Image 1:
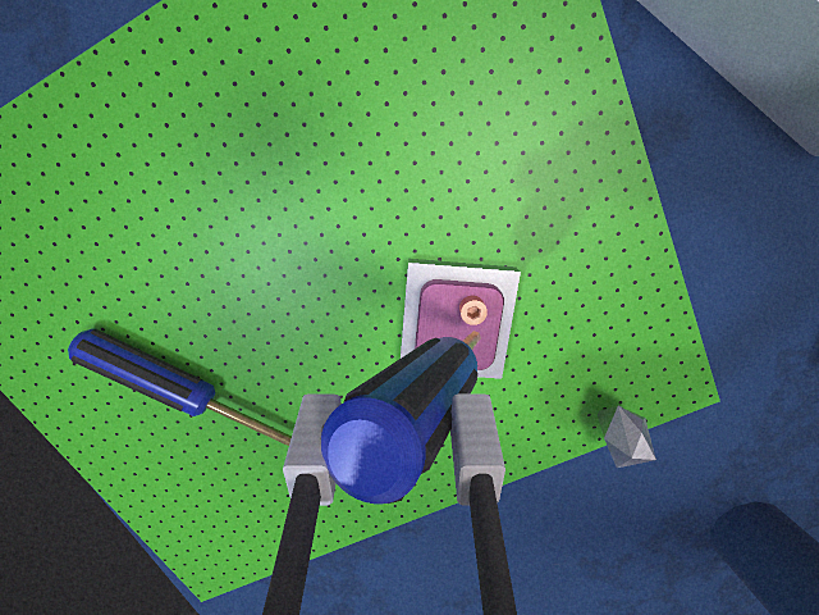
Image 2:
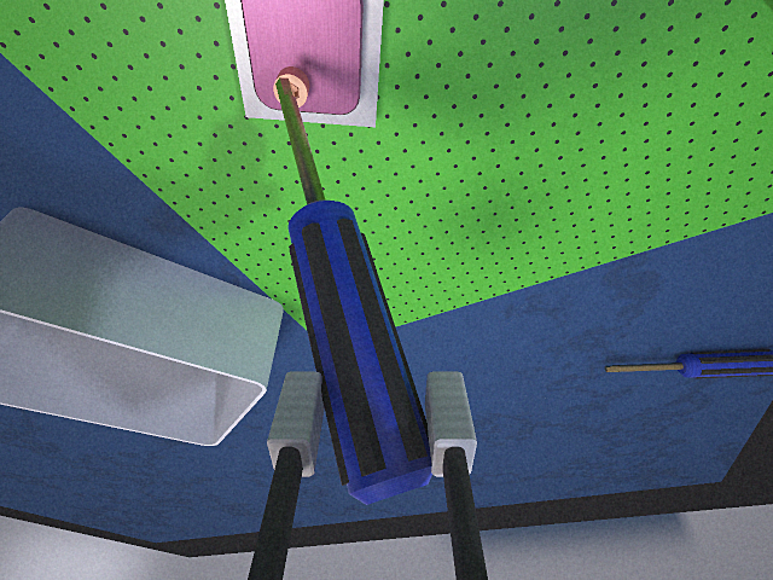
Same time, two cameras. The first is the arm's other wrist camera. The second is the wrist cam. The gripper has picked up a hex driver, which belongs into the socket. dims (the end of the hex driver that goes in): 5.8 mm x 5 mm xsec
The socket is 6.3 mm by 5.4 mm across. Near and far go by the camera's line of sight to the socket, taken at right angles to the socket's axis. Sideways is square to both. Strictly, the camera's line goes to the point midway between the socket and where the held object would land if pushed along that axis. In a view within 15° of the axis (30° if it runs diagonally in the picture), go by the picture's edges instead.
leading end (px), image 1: (475, 336)
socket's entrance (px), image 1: (474, 312)
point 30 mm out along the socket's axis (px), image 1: (483, 337)
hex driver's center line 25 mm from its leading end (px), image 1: (467, 345)
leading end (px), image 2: (283, 83)
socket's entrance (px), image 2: (290, 91)
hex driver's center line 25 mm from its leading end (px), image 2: (296, 131)
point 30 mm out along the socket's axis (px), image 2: (276, 128)
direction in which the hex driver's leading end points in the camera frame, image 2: [-0.29, -0.85, 0.44]
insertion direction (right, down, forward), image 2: [0.00, -0.74, 0.67]
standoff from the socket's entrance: 11.8 mm
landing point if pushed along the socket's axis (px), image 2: (288, 71)
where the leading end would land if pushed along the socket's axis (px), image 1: (472, 327)

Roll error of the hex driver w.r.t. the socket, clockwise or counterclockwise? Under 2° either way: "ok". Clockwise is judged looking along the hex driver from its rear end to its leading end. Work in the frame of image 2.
counterclockwise

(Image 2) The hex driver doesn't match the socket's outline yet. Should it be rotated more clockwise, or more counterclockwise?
It should be rotated more clockwise.

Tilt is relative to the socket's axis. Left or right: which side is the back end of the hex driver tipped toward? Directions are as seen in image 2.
Right

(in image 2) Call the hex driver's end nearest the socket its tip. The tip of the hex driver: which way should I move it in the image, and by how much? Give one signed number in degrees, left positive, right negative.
-22°

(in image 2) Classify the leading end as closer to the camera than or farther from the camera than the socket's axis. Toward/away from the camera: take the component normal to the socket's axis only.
closer

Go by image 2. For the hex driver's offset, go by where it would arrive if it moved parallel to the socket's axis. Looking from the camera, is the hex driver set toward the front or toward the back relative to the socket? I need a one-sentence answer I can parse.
It is set toward the front.

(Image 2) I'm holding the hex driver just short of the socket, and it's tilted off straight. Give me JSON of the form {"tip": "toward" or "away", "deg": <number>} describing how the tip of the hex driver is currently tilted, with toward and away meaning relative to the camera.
{"tip": "toward", "deg": 4}

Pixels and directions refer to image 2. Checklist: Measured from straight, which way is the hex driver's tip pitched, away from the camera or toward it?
The tip is pitched 4° toward the camera.
